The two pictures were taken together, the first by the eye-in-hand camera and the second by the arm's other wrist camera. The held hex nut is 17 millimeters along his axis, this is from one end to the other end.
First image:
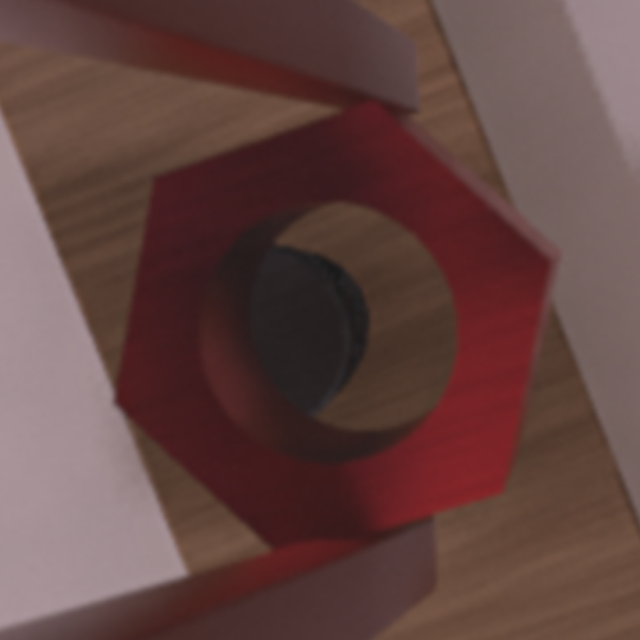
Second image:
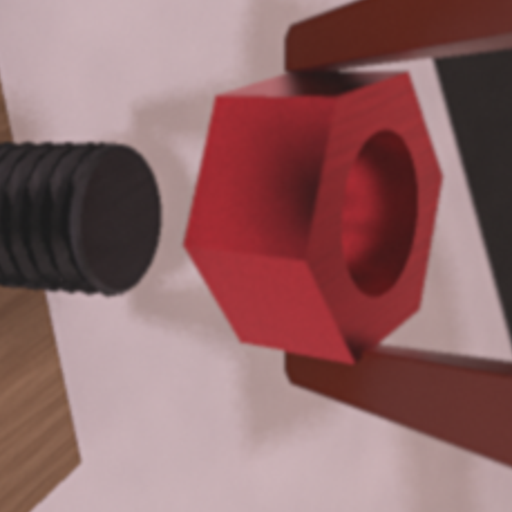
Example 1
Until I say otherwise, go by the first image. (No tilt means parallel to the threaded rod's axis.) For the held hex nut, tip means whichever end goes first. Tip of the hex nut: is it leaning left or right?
Right.
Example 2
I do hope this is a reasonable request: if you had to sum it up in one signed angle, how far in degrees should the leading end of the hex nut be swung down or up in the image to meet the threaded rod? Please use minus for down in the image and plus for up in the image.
-3°
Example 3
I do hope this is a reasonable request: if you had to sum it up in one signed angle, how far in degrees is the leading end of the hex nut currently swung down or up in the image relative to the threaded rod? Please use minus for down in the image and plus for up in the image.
+3°
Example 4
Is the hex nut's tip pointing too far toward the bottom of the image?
No
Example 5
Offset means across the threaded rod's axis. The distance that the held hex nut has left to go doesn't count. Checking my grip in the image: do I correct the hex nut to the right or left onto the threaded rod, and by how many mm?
Left, 11.6 mm
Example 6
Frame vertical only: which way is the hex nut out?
Toward the top
